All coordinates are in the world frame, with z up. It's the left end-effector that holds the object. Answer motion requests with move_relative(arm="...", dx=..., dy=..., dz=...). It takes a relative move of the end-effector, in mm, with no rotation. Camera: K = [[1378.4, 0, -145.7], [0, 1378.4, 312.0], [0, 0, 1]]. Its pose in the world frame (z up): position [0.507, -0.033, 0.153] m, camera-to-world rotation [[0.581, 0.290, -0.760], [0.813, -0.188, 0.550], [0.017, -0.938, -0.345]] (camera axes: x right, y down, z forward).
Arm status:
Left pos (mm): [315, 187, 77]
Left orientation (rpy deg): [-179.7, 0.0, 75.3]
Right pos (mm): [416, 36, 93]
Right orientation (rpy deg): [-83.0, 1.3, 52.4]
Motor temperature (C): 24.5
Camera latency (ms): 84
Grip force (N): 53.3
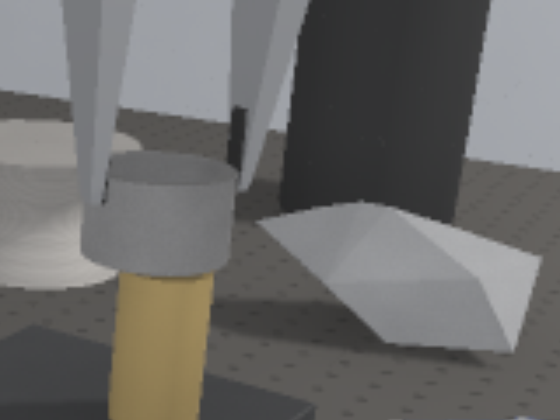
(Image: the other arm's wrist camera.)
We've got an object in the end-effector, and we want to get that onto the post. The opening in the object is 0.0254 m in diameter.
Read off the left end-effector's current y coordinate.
187 mm

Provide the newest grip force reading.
53.3 N
